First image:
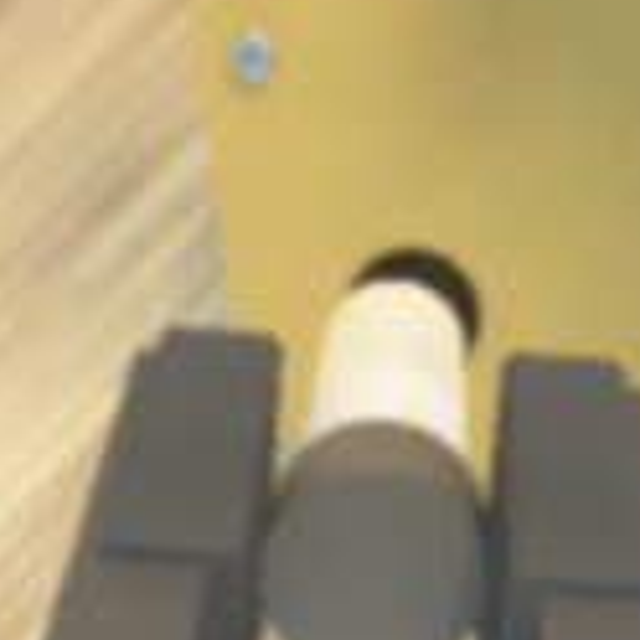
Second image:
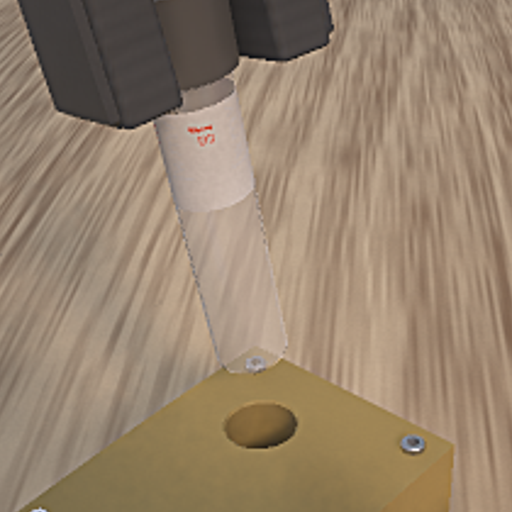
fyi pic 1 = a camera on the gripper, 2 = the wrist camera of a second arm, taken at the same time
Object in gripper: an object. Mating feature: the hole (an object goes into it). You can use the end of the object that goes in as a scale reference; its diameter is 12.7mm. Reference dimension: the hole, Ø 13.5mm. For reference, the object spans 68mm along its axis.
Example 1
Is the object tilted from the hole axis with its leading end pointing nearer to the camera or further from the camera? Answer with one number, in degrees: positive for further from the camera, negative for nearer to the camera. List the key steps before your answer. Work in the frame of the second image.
If it were straight, the object would be seen about 55° from end-on
It's seen about 52° from end-on
Its rear end leans 55 - 52 = 3° nearer to the camera, so its leading end points further from the camera
Answer: 3
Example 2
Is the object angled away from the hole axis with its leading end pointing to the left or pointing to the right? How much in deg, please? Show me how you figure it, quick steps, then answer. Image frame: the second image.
Leading end at x=252, y=352
50 mm back along its center line: x=192, y=94
If it were straight, that would be at x=232, y=81
The difference has a component of 40.3 px to the left
At about 6.89 px/mm, that's 40.3 / 6.89 = 5.8 mm
Its rear end leans asin(5.8 / 50) = 7° that way, so its leading end points to the right
Answer: 7 degrees right
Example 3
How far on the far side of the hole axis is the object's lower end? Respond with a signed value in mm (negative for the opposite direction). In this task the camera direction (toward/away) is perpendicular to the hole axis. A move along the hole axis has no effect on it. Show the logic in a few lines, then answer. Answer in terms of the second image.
The second image: leading end at x=252, y=352, hole at x=261, y=423
The first image: leading end at x=392, y=349, hole at x=411, y=317
Let g be the gap along the axis, d the offset away from the second image's camera, and s the offset to the right in the second image
s ≈ -0.3 mm
In the second image it looks 12.6 mm out along the axis: 0.77 g + 0.64 d = 12.6
In the first image it looks 3.3 mm out along the axis: 0.24 g + 0.97 d - 0.01 s = 3.3
Solving: g = 17.0 mm, d = -0.8 mm
Answer: -0.8
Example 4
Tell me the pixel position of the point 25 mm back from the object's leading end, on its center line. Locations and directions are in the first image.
x=386, y=418
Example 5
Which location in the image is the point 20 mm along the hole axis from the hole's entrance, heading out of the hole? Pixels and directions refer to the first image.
x=380, y=360
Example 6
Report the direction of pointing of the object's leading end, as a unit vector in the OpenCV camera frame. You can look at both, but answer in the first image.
[0.06, -0.34, 0.94]
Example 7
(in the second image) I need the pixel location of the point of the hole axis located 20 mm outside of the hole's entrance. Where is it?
x=253, y=335
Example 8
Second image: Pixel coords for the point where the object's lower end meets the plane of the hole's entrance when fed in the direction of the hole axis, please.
x=259, y=426
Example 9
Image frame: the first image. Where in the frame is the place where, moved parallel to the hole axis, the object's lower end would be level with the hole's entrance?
x=418, y=313
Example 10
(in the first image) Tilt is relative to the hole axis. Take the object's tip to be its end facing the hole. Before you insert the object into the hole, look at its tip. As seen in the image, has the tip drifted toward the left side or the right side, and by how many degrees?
The left side, 7 degrees
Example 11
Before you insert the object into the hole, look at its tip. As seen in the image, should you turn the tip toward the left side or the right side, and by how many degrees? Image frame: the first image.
The right side, 7 degrees
